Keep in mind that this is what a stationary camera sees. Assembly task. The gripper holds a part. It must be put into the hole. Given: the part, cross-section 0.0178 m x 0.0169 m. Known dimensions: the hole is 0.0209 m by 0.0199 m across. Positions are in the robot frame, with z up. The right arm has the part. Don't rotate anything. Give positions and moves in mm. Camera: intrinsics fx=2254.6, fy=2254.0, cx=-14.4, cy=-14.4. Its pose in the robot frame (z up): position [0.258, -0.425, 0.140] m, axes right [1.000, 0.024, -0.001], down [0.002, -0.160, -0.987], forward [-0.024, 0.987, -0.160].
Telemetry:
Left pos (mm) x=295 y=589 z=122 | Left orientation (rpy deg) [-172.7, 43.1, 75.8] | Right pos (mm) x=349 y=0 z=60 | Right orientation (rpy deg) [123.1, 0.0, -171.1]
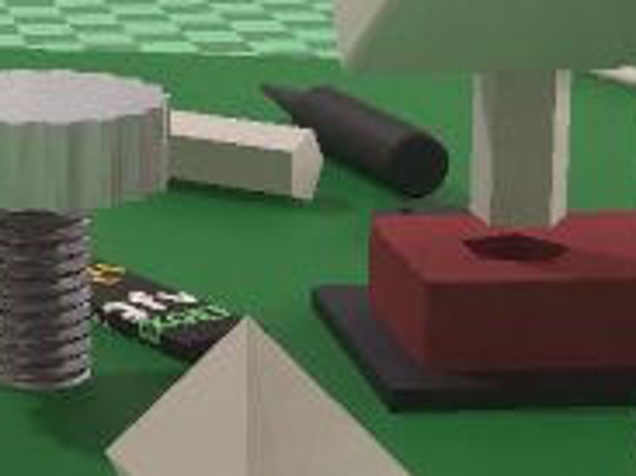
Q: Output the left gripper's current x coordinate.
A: 295 mm
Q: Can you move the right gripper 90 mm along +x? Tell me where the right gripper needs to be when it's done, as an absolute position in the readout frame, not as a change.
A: x=439 y=0 z=60
